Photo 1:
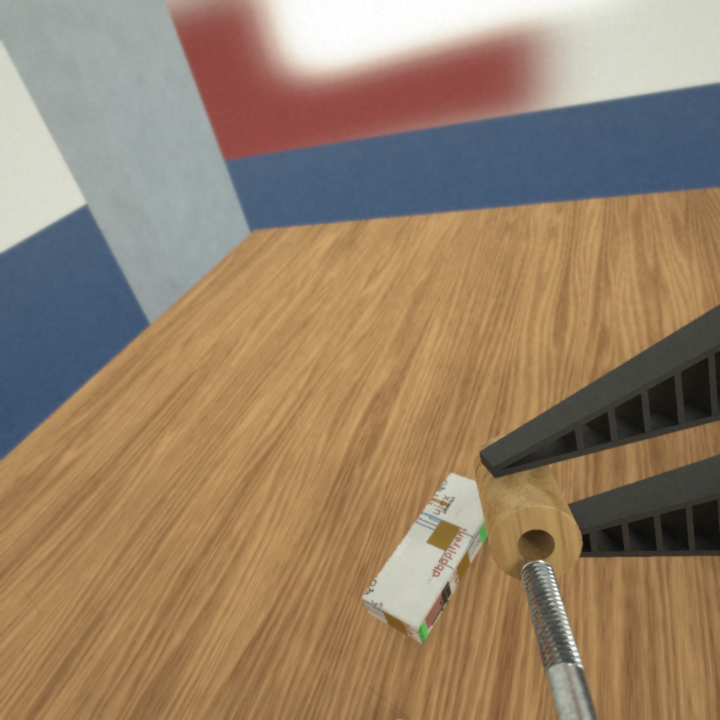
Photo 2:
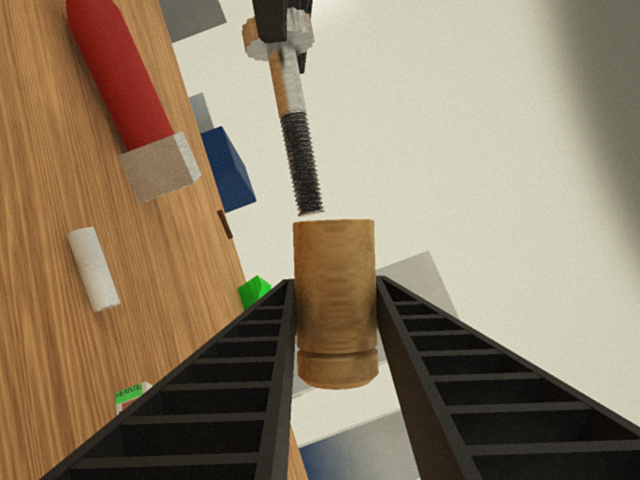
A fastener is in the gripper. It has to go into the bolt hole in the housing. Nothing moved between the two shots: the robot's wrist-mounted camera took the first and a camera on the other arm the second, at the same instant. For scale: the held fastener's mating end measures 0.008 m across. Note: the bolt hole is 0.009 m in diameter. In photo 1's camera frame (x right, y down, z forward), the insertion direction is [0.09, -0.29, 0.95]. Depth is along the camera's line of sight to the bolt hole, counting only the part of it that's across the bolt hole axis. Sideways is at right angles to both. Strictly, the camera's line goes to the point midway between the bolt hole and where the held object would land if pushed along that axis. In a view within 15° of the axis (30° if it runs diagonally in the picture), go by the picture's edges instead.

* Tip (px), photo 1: [537, 571]
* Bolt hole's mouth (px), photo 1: [536, 545]
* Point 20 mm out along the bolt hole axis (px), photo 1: [555, 602]
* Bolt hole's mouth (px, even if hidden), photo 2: [333, 220]
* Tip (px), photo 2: [311, 214]
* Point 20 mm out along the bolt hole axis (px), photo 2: [330, 146]
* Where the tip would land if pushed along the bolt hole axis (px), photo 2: [311, 221]
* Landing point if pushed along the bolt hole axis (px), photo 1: [535, 565]
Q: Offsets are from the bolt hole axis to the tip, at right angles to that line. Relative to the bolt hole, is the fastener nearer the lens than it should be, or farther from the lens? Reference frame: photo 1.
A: Farther
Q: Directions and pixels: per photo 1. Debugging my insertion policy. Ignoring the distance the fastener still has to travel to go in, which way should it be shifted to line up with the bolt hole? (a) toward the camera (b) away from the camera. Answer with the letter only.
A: a
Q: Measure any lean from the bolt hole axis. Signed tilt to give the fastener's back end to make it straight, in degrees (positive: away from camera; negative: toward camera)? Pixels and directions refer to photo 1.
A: -8°
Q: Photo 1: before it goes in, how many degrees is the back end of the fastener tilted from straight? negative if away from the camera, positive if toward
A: -8°
